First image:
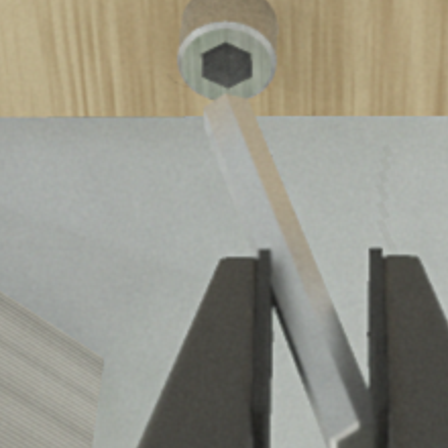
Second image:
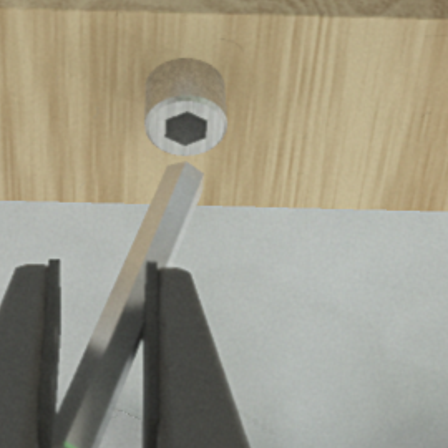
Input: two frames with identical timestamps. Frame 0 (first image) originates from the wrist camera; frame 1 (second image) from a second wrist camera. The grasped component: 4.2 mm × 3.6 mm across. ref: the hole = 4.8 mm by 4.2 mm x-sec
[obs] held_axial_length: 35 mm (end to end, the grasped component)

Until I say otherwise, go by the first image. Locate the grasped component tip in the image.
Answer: [225, 111]
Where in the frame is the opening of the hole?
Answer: [226, 65]
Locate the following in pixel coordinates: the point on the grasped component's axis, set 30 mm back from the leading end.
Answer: [336, 390]
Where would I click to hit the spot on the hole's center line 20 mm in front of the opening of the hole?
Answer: [215, 221]
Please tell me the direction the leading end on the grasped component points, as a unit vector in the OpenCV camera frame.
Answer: [-0.36, -0.64, 0.68]
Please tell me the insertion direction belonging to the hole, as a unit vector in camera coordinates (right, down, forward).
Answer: [-0.08, -0.60, 0.79]
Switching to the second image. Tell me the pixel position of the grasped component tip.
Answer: [185, 176]
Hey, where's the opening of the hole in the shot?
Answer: [186, 128]
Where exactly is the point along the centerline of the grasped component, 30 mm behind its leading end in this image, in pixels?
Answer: [84, 413]
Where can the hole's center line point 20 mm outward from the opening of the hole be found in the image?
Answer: [190, 285]
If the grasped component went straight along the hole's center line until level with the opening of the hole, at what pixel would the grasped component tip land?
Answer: [184, 129]
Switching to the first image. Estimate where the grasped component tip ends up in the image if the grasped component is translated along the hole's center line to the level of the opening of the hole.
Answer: [228, 64]
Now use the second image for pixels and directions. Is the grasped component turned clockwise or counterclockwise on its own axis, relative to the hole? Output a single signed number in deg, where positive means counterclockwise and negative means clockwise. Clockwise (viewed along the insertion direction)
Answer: 0.0
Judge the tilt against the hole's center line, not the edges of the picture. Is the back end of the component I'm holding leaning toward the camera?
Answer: Yes.
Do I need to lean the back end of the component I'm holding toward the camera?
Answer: No.
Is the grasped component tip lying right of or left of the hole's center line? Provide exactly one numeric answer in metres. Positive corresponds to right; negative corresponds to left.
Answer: -0.0002
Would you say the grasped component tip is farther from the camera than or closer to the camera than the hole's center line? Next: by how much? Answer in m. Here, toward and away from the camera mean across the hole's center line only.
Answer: farther, 0.0001 m
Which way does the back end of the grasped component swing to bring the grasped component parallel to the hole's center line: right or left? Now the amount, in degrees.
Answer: right, 16.3°
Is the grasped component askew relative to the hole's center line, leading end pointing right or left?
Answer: right
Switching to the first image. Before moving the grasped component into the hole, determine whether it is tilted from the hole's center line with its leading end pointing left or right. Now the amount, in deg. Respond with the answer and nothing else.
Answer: left, 17.0°
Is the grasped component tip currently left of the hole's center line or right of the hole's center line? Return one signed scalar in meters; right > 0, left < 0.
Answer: 0.0002
